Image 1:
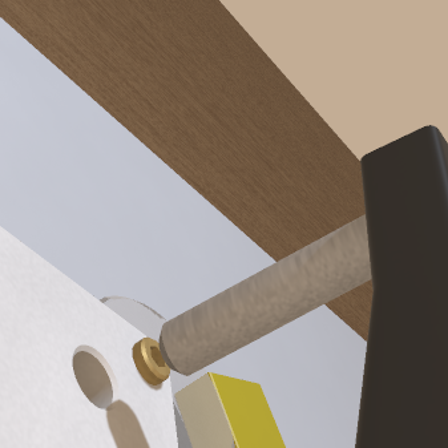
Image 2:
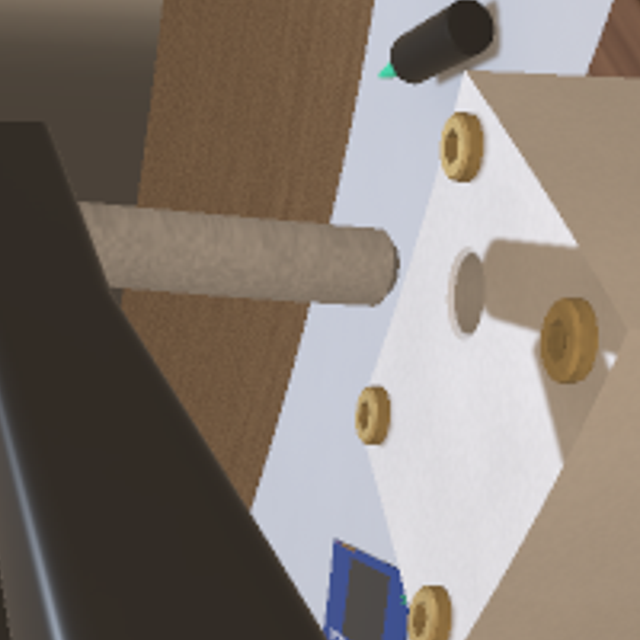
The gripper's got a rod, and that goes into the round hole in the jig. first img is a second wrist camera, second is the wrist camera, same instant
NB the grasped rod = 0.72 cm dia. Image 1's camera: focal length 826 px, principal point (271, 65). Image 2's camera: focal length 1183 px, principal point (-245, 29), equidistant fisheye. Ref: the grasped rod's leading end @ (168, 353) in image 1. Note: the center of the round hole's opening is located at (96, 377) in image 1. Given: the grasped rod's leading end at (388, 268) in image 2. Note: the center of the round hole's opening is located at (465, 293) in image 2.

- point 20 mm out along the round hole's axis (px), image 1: (220, 294)
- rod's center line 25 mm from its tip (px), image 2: (135, 248)
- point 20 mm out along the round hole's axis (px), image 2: (273, 291)
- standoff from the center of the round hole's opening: 9.2 mm
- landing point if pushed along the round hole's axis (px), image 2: (475, 269)
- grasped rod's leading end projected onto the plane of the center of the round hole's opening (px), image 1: (112, 390)

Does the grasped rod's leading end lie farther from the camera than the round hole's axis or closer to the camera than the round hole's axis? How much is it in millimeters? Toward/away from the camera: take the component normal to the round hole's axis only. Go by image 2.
closer, 2.2 mm

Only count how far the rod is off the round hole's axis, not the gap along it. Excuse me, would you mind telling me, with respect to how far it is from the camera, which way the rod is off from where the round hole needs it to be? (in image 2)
Too near the camera

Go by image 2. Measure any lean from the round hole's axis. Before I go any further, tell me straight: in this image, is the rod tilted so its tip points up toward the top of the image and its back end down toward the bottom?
No

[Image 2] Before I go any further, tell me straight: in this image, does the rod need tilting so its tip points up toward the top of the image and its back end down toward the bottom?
Yes

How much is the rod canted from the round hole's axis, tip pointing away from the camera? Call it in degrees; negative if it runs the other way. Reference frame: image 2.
4

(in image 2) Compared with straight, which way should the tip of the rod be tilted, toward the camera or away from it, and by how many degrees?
Toward the camera, 4°

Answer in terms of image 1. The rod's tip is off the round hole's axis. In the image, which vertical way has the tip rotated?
Up
